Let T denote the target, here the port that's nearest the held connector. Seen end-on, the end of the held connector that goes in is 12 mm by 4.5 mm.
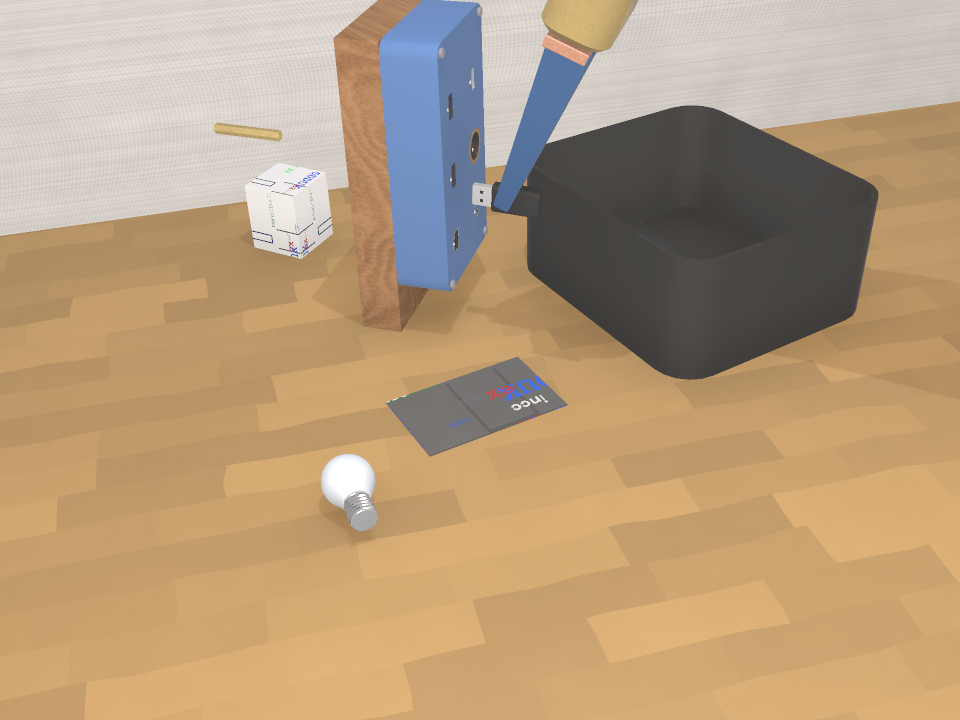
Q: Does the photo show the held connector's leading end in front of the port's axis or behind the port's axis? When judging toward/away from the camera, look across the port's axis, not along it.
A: behind
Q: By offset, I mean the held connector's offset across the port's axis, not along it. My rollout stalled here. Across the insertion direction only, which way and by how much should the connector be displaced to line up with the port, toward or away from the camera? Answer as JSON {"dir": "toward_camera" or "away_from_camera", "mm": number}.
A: {"dir": "toward_camera", "mm": 10.1}
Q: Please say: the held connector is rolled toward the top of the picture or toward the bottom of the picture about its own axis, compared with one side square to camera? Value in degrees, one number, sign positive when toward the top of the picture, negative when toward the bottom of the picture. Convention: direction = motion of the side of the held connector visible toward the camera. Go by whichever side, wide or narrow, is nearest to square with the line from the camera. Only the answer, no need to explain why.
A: -28
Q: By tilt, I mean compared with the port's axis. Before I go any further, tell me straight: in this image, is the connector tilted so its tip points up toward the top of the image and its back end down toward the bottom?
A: Yes
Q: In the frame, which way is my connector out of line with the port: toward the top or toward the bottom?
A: bottom
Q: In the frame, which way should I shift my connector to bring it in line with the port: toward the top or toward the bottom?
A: top
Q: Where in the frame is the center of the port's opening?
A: (453, 175)
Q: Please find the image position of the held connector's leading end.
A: (473, 193)
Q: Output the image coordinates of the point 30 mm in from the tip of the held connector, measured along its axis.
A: (523, 201)
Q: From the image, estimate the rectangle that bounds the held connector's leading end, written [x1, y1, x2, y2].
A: [471, 182, 474, 204]
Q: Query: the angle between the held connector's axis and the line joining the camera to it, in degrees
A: 75 deg
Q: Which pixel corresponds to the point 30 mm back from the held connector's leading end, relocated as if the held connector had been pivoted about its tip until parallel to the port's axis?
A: (523, 198)
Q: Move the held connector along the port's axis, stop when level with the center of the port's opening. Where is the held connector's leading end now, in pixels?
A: (457, 191)
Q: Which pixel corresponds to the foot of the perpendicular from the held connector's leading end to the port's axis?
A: (470, 177)
